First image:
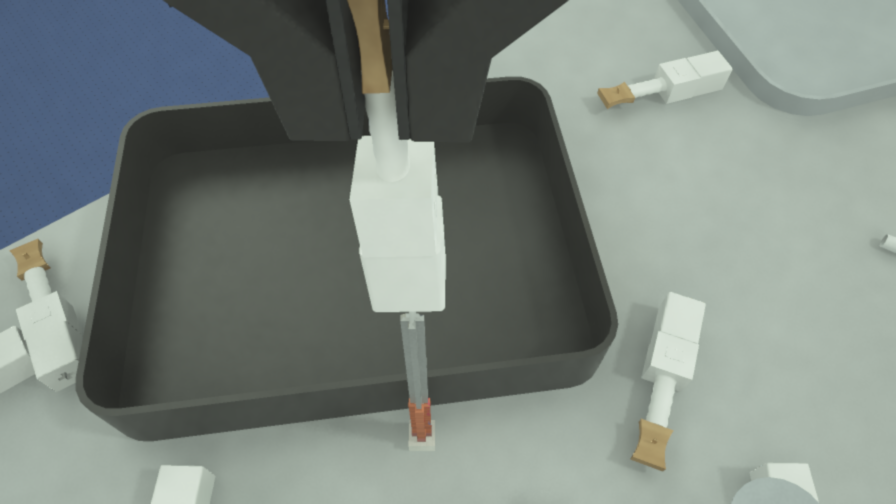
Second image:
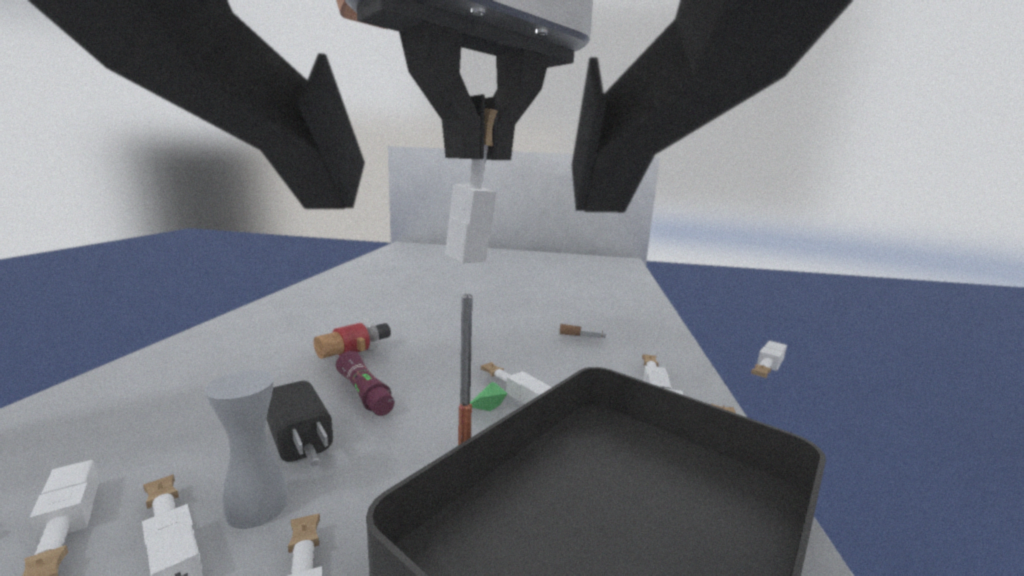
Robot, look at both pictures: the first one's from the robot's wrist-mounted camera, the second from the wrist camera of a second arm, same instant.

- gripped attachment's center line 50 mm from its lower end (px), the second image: (479, 154)
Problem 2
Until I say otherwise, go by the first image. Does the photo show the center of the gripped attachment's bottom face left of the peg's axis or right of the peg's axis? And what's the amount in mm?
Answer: right, 0.2 mm
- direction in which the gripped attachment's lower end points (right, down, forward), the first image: [0.04, 0.63, 0.78]
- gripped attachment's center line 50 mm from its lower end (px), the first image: (382, 93)
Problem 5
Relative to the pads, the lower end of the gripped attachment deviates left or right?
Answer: right
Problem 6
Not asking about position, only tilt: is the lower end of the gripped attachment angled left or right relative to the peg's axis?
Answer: right
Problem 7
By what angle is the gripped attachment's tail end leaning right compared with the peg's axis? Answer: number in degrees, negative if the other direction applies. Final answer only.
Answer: -2
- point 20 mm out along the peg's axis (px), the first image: (408, 274)
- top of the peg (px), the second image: (467, 293)
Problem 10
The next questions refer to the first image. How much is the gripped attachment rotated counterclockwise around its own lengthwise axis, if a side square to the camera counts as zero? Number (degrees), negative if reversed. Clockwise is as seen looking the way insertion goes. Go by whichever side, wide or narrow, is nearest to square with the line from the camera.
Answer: -9
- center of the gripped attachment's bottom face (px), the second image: (465, 257)
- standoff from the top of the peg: 18.4 mm
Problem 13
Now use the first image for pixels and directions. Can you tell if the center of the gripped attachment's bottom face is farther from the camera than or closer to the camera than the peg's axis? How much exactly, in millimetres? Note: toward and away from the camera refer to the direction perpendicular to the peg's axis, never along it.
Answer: closer, 1.3 mm
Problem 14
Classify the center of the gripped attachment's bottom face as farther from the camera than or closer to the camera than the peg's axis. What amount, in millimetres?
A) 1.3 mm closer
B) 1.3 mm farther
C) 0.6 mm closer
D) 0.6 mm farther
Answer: A
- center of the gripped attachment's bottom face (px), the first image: (410, 282)
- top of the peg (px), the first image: (412, 315)
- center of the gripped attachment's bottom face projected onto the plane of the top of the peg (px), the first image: (413, 320)
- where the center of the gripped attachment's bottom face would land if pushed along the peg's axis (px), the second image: (465, 293)
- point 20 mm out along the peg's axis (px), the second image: (467, 255)
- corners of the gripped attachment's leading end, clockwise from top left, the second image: (444, 254), (468, 252), (487, 261), (462, 263)
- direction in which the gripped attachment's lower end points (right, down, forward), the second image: [-0.16, 0.93, 0.32]
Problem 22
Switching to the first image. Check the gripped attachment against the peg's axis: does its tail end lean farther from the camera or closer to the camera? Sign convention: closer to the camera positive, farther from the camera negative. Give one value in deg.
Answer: -7
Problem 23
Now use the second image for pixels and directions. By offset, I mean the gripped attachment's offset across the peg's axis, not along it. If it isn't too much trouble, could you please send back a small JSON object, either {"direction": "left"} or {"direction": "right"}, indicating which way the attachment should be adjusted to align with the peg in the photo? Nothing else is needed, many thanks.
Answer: {"direction": "right"}
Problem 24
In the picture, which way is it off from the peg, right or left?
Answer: left
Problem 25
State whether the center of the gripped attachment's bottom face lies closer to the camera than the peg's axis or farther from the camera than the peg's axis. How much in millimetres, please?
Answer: farther, 0.8 mm
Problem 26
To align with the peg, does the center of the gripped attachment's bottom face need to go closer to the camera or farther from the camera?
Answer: closer
